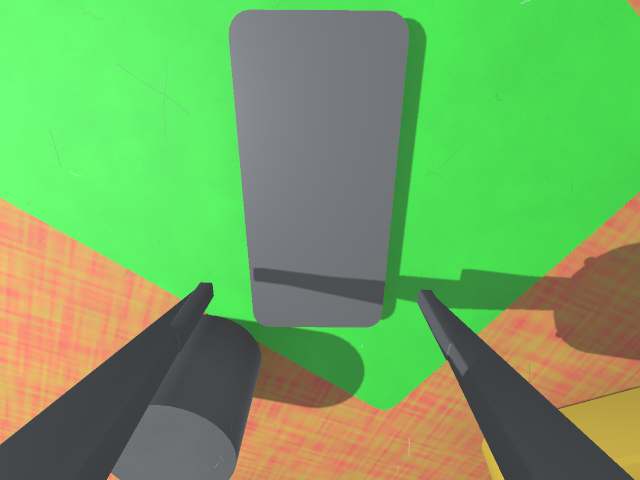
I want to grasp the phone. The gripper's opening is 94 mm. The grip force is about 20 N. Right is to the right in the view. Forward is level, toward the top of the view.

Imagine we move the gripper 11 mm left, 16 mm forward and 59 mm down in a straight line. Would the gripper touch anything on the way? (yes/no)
yes
